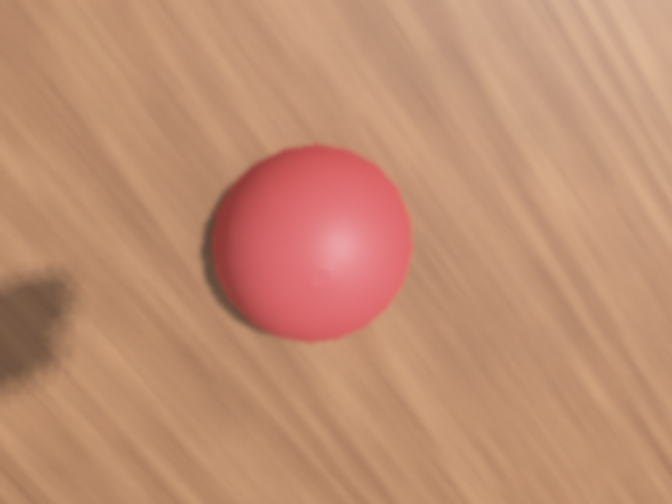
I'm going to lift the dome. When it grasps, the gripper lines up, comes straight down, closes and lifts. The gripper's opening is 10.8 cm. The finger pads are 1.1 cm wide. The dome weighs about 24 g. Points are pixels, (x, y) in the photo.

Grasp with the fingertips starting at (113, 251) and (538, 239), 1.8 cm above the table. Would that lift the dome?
No.
